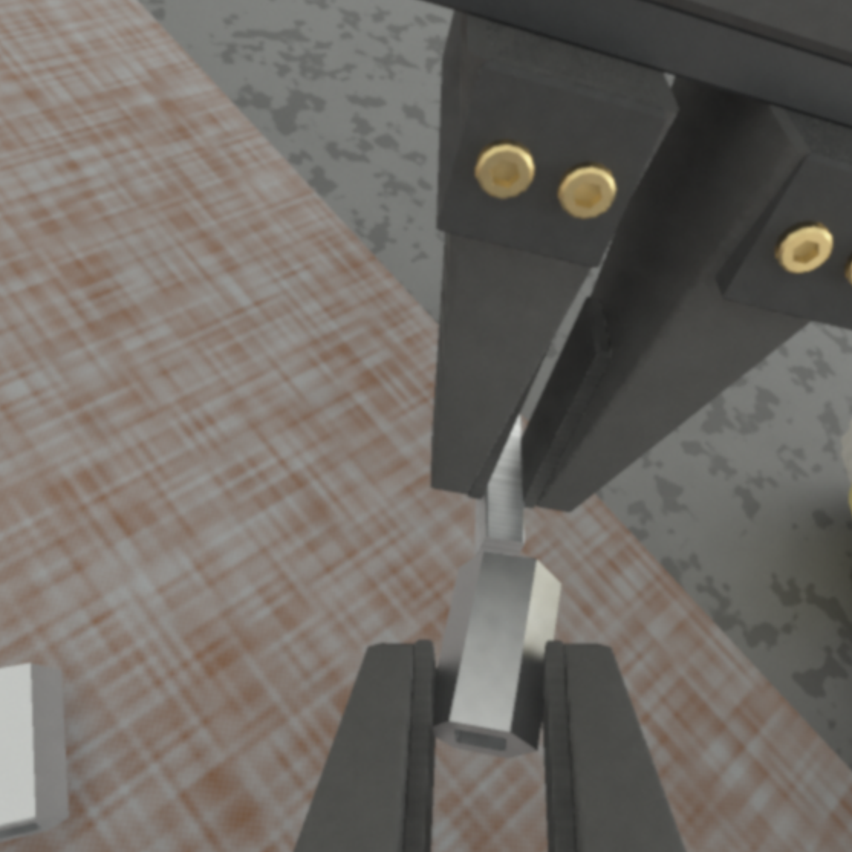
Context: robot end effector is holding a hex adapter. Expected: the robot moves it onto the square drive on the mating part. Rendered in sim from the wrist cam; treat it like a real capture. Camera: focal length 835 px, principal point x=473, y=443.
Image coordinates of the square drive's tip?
x=499, y=550
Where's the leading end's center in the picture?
x=509, y=573
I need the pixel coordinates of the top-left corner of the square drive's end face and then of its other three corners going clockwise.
x=485, y=536, x=525, y=543, x=512, y=563, x=474, y=557
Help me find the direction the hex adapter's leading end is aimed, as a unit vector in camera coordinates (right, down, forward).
[0.18, -0.82, 0.55]
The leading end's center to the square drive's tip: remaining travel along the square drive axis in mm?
6.5 mm
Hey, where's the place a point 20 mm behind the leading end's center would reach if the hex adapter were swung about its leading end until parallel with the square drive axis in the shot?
x=512, y=707
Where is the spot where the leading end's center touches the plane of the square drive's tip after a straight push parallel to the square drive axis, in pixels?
x=509, y=536
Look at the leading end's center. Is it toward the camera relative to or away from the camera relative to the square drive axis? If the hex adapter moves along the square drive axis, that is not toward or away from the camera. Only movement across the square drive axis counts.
toward
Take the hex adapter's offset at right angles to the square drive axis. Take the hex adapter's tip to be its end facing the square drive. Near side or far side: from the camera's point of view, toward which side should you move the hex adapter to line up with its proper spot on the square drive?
Far side
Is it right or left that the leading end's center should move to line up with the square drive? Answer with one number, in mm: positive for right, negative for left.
-1.5
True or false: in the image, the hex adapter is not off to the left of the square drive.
True
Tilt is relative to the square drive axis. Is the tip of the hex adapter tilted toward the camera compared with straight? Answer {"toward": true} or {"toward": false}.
{"toward": true}
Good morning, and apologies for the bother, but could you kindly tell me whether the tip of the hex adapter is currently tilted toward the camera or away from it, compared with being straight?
Toward
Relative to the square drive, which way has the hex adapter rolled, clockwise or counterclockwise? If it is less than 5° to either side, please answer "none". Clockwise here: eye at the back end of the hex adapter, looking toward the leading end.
counterclockwise
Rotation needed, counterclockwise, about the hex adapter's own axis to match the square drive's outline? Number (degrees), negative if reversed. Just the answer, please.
-16.8
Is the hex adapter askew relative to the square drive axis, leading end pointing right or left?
right
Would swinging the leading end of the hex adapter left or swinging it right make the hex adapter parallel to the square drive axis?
left
